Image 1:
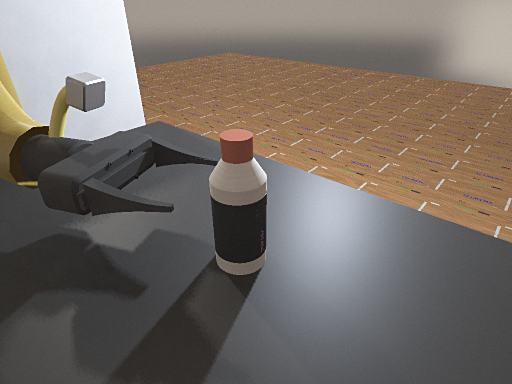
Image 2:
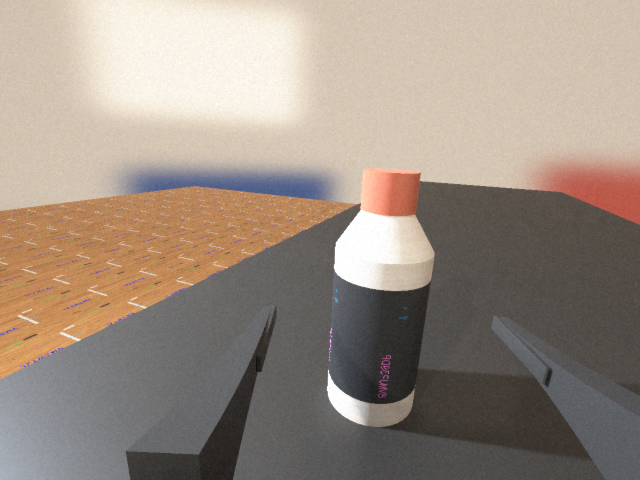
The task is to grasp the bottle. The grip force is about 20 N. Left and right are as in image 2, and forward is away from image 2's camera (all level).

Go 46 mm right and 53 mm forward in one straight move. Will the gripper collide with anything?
Yes.
